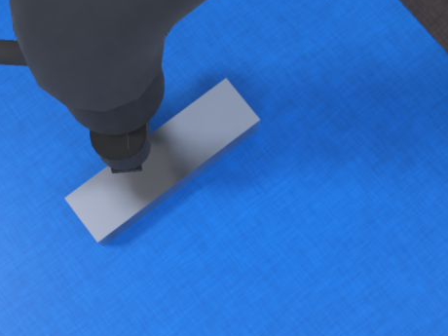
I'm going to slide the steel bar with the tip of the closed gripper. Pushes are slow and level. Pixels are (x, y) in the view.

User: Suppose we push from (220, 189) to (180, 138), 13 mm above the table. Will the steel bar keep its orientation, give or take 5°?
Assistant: No.

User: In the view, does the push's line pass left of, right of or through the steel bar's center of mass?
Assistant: Right of it

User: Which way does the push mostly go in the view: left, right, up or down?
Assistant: up
